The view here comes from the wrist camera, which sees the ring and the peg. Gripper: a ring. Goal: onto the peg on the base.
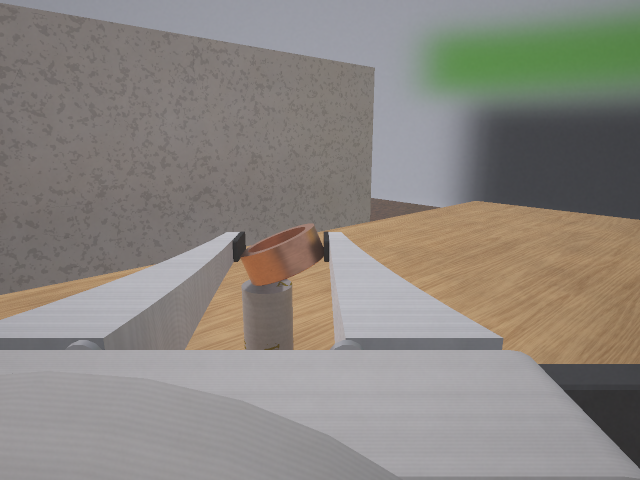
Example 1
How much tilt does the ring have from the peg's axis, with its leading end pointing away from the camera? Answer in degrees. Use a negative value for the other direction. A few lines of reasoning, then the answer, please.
If it were straight, the ring would be seen about 72° from end-on
It's seen about 77° from end-on
Its back end leans 77 - 72 = 5° further from the camera, so its leading end points nearer to the camera
Answer: -5
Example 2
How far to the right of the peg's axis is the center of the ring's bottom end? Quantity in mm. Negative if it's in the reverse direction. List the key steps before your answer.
Leading end at (288, 267), peg at (267, 284)
Gap along the axis ≈ 6.8 mm
Pushed straight on, it lands at (289, 284)
Its miss has a component of 22.0 px to the right
Scale that way ≈ 2.6 px/mm
Offset = 22.0 / 2.6 = 8.5 mm
Answer: 8.5
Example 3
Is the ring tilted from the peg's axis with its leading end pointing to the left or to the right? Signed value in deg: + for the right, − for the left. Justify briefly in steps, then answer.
Leading end at (288, 267)
10 mm back along its center line: (278, 243)
If it were straight, that would be at (288, 242)
The difference has a component of 9.6 px to the left
At about 2.65 px/mm, that's 9.6 / 2.65 = 3.6 mm
Its back end leans asin(3.6 / 10) = 21° that way, so its leading end points to the right
Answer: 21
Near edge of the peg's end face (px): (266, 294)
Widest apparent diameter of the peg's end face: 51 px
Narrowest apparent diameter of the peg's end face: 17 px
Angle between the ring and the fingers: 92°
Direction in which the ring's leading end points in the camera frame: [0.37, 0.91, 0.19]
